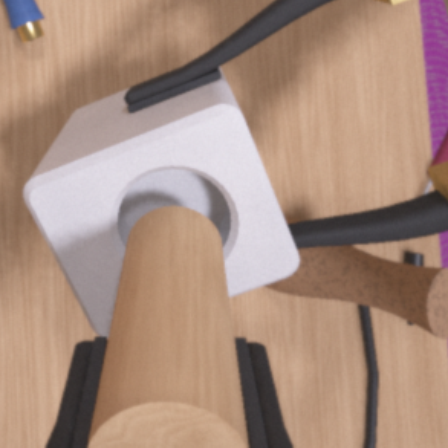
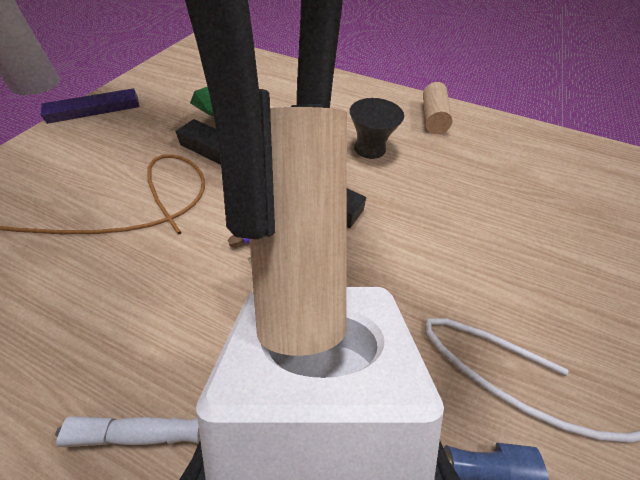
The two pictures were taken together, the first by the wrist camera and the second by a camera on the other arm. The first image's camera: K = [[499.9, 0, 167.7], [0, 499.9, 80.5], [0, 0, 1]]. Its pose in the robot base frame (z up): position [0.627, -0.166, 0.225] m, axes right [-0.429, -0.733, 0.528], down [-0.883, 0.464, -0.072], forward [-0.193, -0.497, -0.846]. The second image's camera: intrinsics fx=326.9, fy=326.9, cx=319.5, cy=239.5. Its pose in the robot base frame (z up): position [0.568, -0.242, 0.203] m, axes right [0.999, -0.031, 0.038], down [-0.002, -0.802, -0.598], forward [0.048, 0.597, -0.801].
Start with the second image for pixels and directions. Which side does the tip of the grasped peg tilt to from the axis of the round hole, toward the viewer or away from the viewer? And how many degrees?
toward, 1.8°

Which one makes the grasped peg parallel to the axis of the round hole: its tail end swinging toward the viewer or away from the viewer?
toward

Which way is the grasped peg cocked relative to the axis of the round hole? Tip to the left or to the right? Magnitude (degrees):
right, 1.0°

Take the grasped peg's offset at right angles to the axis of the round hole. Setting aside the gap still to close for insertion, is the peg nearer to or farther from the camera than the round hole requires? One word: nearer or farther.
farther
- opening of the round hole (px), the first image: (174, 226)
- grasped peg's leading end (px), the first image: (174, 249)
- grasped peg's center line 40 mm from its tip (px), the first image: (170, 389)
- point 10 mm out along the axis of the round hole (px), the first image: (174, 249)
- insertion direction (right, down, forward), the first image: [0.01, -0.23, 0.97]
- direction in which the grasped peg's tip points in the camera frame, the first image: [0.03, -0.26, 0.97]
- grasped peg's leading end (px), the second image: (301, 328)
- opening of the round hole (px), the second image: (322, 335)
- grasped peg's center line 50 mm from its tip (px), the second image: (294, 128)
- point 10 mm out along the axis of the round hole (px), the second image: (322, 300)
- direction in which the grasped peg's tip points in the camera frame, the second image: [0.02, 0.97, 0.26]
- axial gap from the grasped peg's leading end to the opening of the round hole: 0.6 mm
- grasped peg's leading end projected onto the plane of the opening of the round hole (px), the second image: (301, 330)
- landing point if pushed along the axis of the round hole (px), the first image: (174, 247)

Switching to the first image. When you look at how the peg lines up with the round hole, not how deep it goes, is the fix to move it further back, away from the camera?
No

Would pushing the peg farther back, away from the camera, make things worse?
Yes
